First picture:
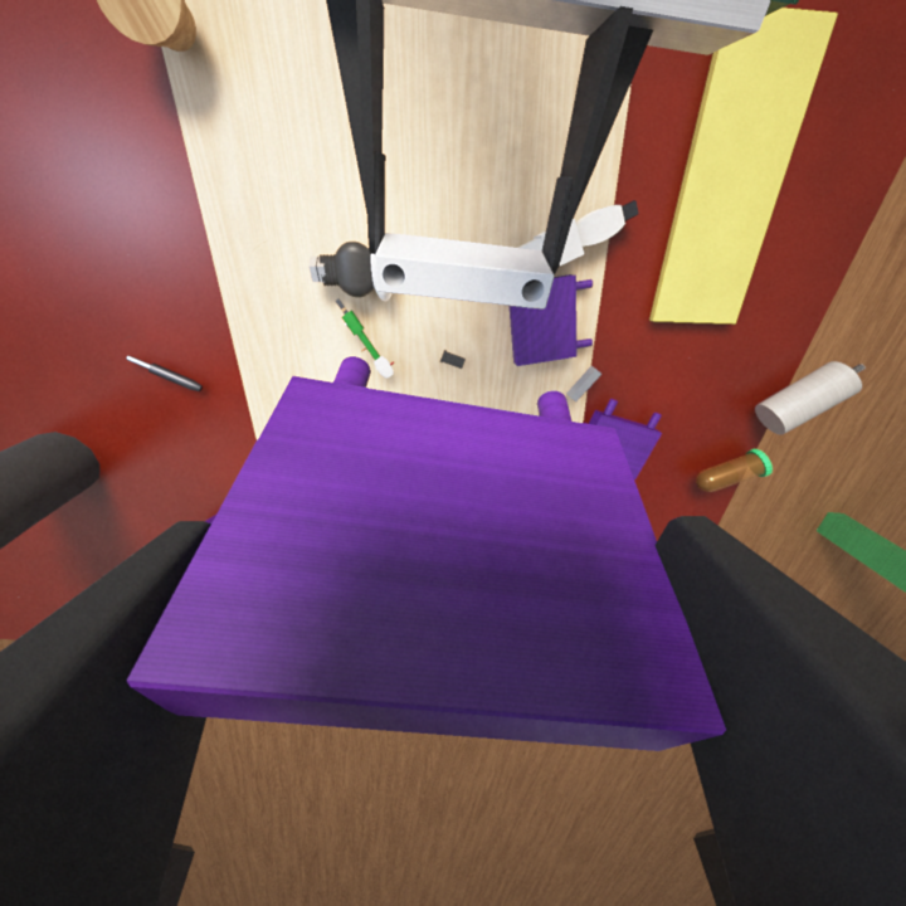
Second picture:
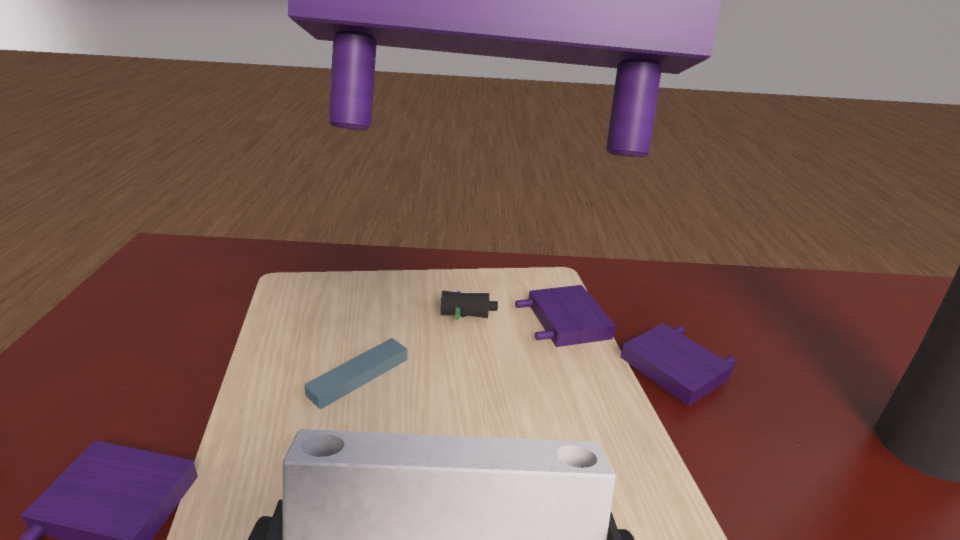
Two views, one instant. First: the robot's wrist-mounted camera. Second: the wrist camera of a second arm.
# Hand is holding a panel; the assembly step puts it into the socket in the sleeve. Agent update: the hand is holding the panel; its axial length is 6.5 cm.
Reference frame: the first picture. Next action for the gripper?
Swing the panel's tail end 2.0° right and 2.6° to the near side, pivoting on its leading end. Turn it 4.2° counterclockwise, as seen from its tail end. Move the panel 2.9 mm right and 2.7 mm to the near side. Then push it straight in.
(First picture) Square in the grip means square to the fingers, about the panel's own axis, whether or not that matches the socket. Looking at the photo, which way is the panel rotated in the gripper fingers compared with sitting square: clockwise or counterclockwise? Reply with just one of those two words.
clockwise
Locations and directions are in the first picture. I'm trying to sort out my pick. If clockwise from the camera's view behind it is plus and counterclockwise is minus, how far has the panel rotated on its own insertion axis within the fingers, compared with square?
9.7°
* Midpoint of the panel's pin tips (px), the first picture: (456, 384)
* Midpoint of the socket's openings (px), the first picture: (464, 283)
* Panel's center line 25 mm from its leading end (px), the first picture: (452, 465)
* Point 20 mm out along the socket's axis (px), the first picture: (465, 309)
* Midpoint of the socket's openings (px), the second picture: (451, 450)
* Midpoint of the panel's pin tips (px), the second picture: (487, 141)
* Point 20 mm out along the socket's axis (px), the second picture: (459, 344)
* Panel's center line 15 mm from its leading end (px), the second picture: (497, 45)
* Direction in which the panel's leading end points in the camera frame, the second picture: [-0.10, 0.98, 0.17]
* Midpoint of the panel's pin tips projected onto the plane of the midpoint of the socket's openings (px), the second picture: (464, 442)
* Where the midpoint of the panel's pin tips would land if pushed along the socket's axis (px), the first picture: (455, 292)
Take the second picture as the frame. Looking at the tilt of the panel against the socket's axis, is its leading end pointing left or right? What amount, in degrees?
1.4° left
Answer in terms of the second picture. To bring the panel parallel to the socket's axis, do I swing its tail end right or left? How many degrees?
1.4° left
